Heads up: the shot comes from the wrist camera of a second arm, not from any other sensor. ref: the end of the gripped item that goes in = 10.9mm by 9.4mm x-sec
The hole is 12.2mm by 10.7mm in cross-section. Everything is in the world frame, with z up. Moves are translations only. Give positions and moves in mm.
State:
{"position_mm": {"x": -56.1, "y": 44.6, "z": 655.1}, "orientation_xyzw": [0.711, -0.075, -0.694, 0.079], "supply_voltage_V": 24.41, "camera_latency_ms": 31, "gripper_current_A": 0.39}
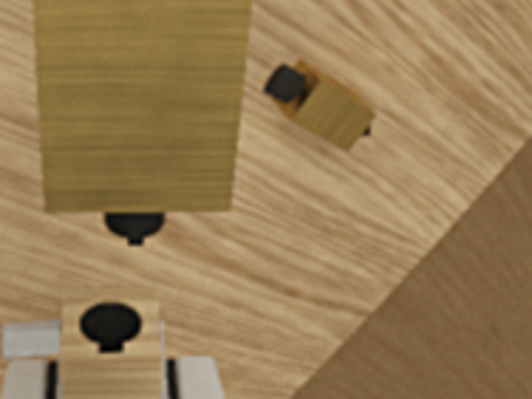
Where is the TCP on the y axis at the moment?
44.6 mm
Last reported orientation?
[0.711, -0.075, -0.694, 0.079]
